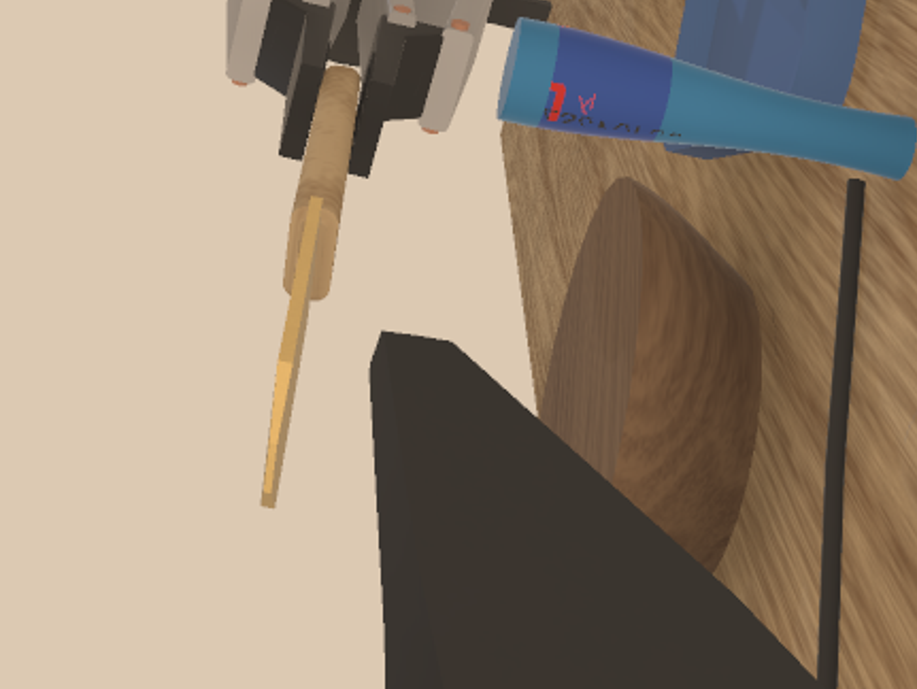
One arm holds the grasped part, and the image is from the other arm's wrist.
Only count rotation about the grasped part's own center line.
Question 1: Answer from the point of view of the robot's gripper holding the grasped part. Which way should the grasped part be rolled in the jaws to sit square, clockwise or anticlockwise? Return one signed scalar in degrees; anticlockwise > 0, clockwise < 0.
6.7
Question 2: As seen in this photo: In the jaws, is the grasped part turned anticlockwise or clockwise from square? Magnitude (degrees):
6.7° anticlockwise
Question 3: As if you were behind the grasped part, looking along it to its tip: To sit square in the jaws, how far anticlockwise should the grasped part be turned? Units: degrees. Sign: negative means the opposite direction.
6.7
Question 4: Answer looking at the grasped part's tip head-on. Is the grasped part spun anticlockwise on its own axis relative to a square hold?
yes
